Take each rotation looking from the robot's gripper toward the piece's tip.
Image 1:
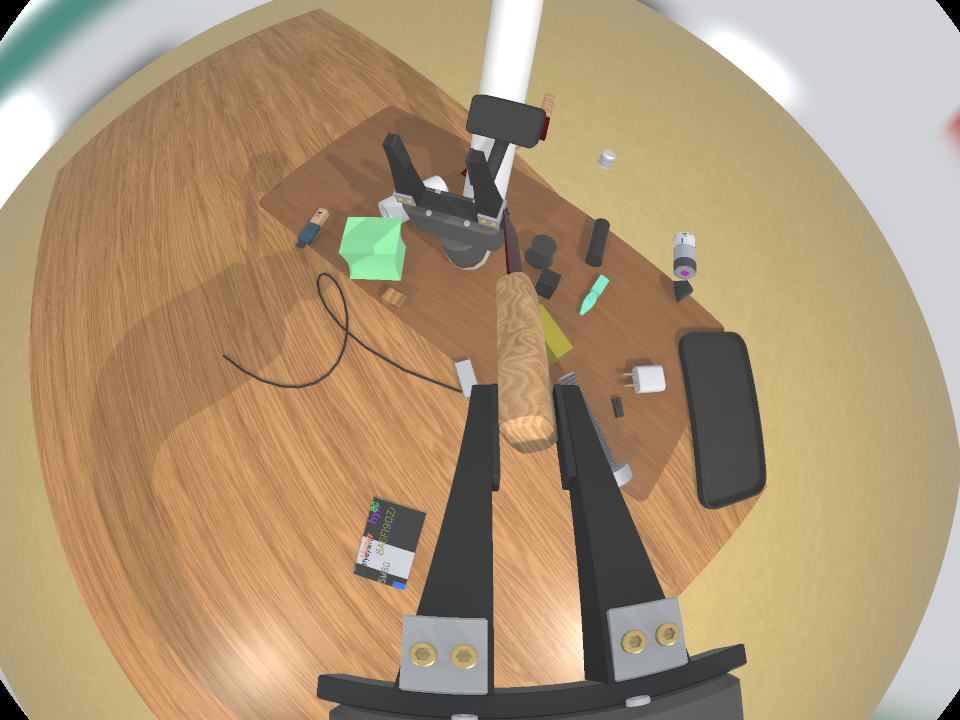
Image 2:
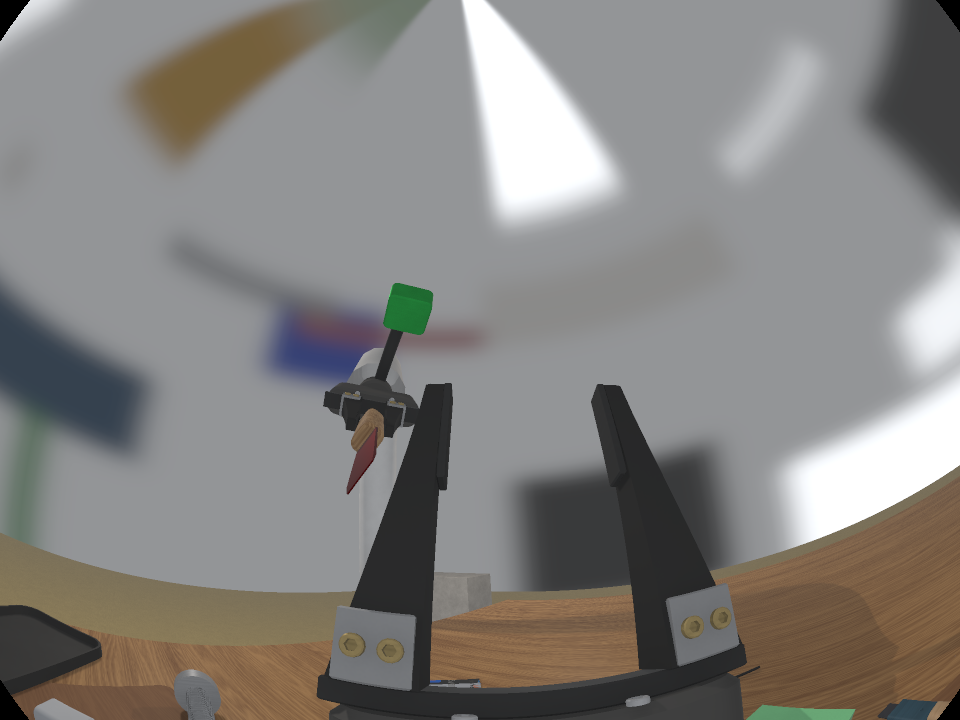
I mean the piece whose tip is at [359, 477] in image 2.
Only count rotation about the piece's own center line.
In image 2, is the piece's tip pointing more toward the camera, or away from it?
toward
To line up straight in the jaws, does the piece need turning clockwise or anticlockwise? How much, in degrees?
27° clockwise
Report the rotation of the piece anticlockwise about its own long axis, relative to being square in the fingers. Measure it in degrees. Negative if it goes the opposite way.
27
